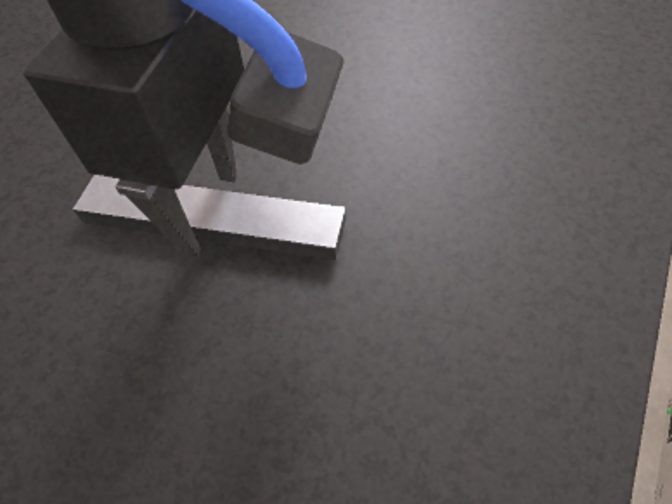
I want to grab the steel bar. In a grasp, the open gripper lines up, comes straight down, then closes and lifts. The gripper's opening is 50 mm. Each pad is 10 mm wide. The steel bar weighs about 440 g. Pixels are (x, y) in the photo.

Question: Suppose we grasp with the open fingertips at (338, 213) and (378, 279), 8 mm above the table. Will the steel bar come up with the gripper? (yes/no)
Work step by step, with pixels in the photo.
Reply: Way in: a finger hits the steel bar at (329, 210).
Answer: no
